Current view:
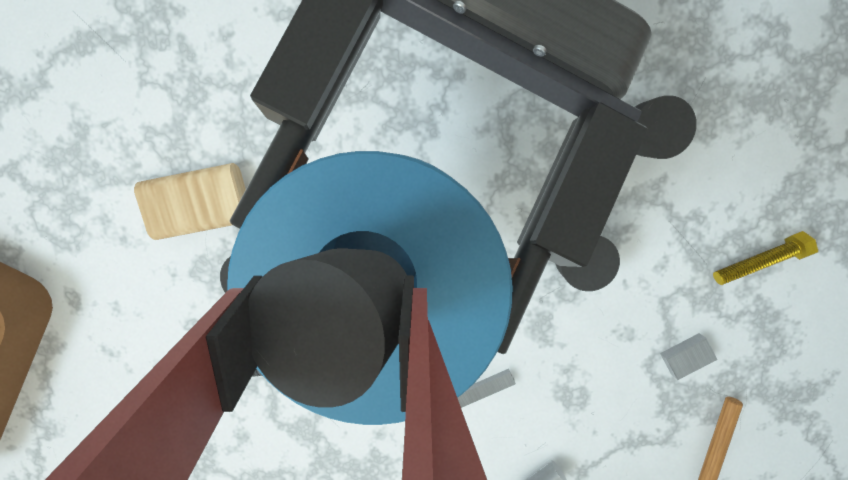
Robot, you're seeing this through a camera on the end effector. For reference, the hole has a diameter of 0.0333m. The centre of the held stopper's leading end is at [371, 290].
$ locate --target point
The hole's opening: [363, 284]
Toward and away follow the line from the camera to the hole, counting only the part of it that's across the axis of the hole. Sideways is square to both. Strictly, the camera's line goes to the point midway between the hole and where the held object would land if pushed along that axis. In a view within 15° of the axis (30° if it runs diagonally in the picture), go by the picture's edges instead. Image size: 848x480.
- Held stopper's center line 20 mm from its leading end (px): [341, 313]
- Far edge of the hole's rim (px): [342, 330]
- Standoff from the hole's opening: 4.9 mm
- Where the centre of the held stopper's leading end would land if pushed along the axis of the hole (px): [373, 285]
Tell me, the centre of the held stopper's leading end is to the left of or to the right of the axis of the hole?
Right
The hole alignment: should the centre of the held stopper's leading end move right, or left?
Left
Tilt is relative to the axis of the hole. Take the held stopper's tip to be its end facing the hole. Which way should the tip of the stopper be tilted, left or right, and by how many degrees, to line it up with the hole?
Left, 14 degrees
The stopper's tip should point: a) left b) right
a
